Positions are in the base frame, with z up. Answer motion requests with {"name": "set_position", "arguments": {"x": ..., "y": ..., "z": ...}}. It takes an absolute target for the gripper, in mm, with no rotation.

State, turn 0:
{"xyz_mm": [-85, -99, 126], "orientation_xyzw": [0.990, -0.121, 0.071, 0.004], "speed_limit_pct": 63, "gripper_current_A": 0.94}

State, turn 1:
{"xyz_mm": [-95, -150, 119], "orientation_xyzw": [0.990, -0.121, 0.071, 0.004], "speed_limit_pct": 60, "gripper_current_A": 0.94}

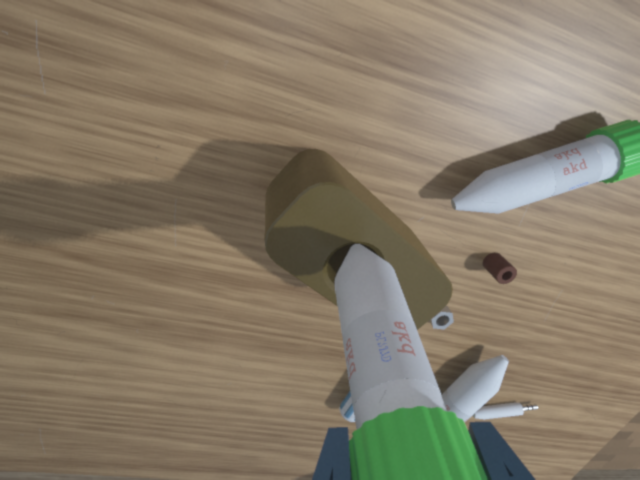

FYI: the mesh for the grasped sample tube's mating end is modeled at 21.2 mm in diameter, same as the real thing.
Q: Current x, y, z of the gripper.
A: [-95, -150, 119]
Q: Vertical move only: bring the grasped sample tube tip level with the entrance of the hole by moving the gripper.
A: {"name": "set_position", "arguments": {"x": -95, "y": -150, "z": 118}}
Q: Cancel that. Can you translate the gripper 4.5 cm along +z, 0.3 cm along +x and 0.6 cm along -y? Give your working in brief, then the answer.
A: Now at [-95, -150, 119]
Move by [3, -6, 45]
x: -95 + 3 = -92
y: -150 - 6 = -156
z: 119 + 45 = 164
Answer: {"name": "set_position", "arguments": {"x": -92, "y": -156, "z": 164}}
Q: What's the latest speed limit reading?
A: 60%
